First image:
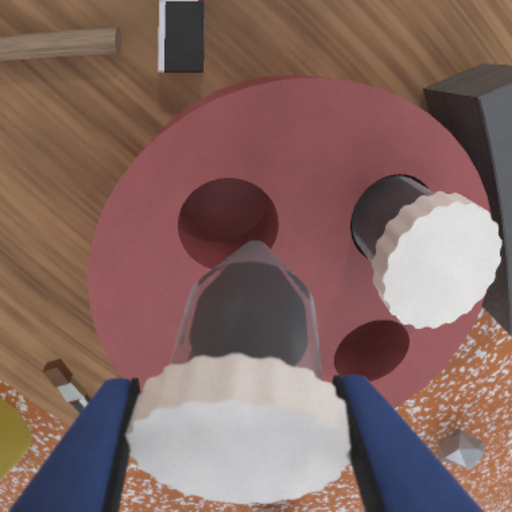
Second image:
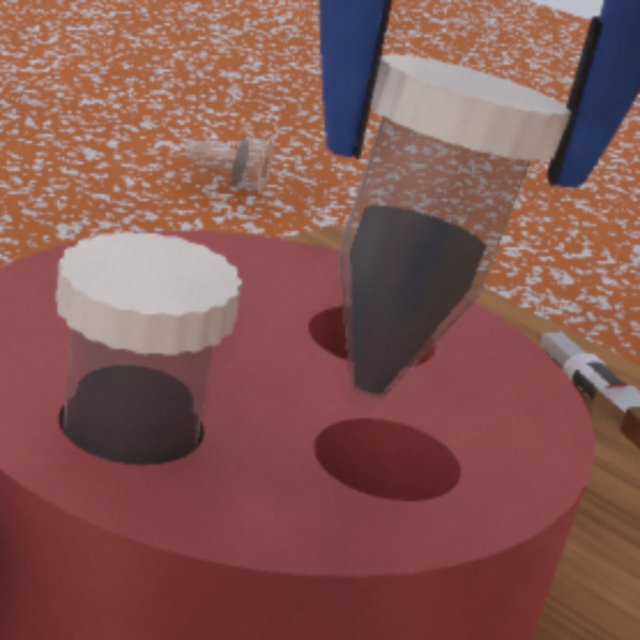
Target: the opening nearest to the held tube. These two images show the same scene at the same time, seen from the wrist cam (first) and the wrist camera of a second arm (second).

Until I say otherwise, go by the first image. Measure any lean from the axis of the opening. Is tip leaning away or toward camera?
toward
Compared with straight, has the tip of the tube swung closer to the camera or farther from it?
closer
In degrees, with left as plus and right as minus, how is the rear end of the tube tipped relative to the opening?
+8.1°
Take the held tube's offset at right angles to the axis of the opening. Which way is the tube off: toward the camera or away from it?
Away from the camera, 2.6 mm.
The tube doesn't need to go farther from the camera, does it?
No, it doesn't.
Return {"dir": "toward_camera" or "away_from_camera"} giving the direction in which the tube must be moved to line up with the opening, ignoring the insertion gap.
{"dir": "toward_camera"}
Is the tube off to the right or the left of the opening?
It's off to the right.
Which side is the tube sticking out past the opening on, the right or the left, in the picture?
right
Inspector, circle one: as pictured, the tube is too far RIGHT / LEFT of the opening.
Right
